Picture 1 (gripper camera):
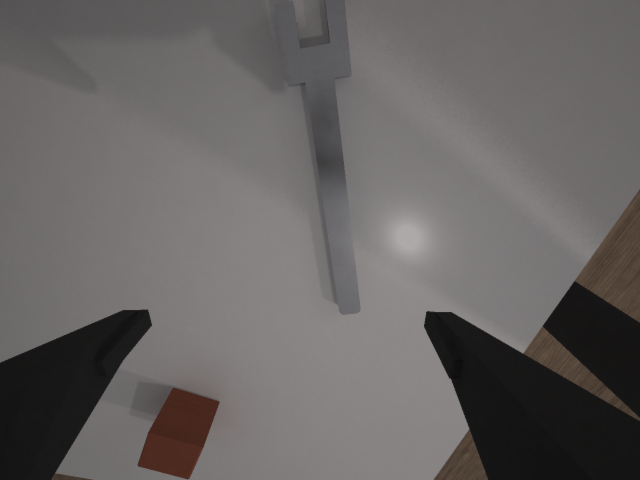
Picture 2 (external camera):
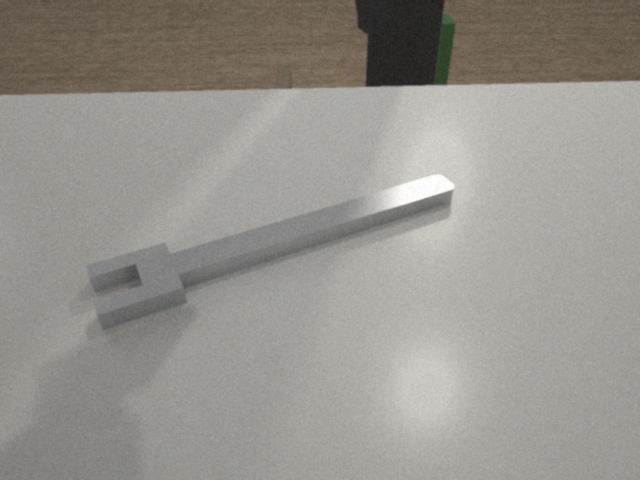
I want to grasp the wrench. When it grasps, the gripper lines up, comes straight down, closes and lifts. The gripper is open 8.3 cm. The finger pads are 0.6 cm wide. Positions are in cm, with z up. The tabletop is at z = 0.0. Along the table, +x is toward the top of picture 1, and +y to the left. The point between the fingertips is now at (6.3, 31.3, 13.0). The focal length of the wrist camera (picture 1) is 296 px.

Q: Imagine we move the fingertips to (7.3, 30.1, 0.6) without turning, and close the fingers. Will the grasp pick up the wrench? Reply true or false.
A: true

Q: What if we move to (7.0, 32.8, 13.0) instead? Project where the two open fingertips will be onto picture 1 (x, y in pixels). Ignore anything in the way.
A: (95, 296) and (376, 298)

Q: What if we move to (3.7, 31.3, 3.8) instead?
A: (238, 260) and (371, 260)

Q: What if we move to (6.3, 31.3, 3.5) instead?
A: (235, 218) and (373, 219)

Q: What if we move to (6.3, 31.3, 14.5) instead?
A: (121, 351) and (442, 353)

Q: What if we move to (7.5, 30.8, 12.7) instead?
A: (164, 278) and (442, 279)

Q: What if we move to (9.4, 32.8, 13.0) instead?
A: (70, 221) and (383, 222)

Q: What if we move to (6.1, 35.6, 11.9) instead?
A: (45, 301) and (287, 303)
